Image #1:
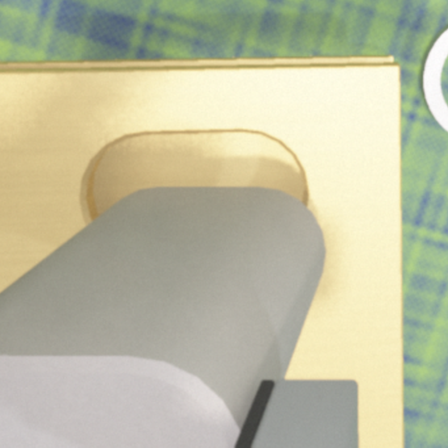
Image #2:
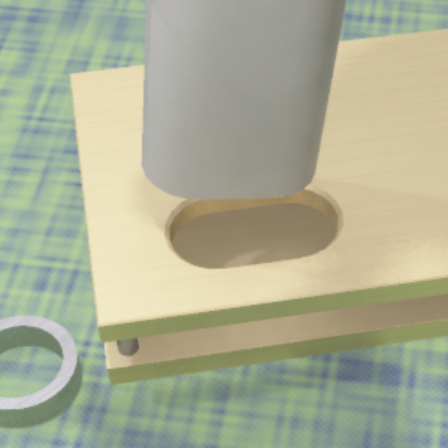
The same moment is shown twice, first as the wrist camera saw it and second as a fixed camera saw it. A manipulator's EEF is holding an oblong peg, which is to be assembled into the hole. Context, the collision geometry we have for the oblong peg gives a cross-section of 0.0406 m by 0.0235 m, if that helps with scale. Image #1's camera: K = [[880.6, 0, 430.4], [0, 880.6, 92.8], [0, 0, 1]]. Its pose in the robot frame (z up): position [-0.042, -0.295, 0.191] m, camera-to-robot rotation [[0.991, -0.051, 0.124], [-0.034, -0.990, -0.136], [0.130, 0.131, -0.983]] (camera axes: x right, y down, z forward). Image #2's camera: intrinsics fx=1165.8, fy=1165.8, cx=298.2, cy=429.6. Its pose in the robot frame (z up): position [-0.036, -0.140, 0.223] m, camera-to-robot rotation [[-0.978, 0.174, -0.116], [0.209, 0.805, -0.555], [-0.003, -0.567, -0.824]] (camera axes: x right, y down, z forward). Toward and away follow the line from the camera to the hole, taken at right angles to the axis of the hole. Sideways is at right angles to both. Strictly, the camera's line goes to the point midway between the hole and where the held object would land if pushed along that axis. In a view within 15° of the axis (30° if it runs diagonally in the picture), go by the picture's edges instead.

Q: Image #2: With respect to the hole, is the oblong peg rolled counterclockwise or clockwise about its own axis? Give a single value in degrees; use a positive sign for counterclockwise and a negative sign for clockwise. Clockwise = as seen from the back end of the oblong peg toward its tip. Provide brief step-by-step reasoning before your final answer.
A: Across its tip, its midline runs from [147, 169] to [308, 166]
Matched to the hole, that would run from [147, 169] to [307, 166]
So it's rolled about 0°
So: 0
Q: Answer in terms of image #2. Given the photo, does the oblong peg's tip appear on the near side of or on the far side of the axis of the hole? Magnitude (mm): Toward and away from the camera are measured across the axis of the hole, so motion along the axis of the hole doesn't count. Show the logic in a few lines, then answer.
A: Image #2: tip at [229, 167], hole at [254, 224]
Image #1: tip at [213, 248], hole at [196, 196]
Let g be the gap along the axis, d the offset away from image #2's camera, and s the offset to the right in image #2
s ≈ -5.1 mm
In image #2 it looks 13.1 mm out along the axis: 0.7 g + 0.71 d + 0.01 s = 13.1
In image #1 it looks 6.9 mm out along the axis: 0.27 g + 0.89 d + 0.37 s = 6.9
Solving: g = 12.7 mm, d = 6.0 mm
So: Far side, 6.0 mm
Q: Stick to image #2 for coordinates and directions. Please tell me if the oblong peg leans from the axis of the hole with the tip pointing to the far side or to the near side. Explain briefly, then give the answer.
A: Tip at [229, 167]
30 mm back along its center line: [240, 57]
If it were straight, that would be at [221, 61]
The difference has a component of 3.6 px to the far side
At about 3.04 px/mm, that's 3.6 / 3.04 = 1.2 mm
Its back end leans asin(1.2 / 30) = 2° that way, so its tip points to the near side
So: Near side
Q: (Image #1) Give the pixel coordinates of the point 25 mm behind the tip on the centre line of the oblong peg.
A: [171, 303]
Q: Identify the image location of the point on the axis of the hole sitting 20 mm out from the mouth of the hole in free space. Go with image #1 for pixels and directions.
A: [180, 225]
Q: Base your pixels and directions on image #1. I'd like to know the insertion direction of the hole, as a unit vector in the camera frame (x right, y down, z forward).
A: [-0.13, -0.13, 0.98]
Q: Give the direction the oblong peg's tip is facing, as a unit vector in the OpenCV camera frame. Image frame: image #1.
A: [0.01, -0.16, 0.99]
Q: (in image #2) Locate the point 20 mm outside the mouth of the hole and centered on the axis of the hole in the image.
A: [251, 160]
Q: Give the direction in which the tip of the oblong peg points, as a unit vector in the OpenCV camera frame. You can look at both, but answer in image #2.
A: [-0.13, 0.60, 0.79]
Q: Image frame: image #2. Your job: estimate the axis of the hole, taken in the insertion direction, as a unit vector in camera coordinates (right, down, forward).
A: [0.00, 0.57, 0.82]
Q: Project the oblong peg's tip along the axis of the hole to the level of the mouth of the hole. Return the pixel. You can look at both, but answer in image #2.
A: [231, 207]
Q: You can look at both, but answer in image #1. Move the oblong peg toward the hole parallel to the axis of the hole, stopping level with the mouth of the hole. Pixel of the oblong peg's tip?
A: [221, 228]
